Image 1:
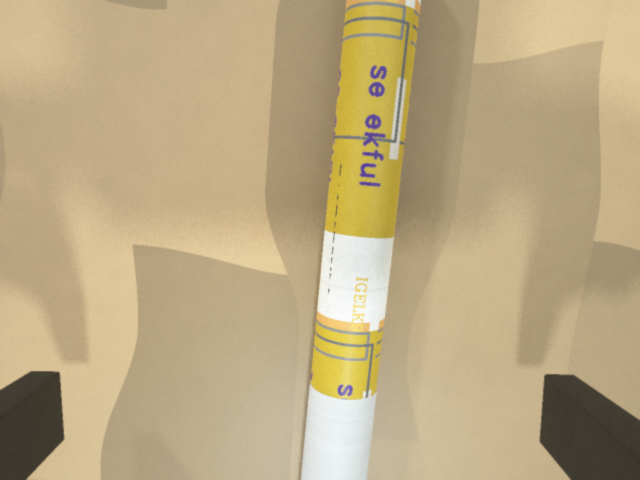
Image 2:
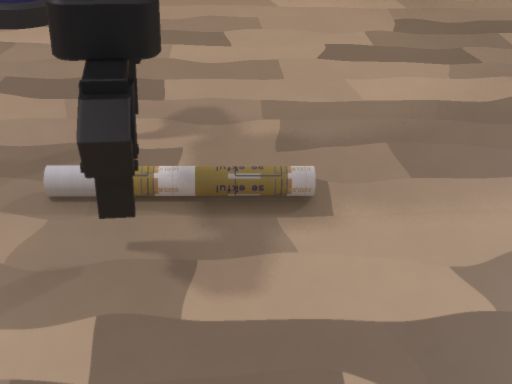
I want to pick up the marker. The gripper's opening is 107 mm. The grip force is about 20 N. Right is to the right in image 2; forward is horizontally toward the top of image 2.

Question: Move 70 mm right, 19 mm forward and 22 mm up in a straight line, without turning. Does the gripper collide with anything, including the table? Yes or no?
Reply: No
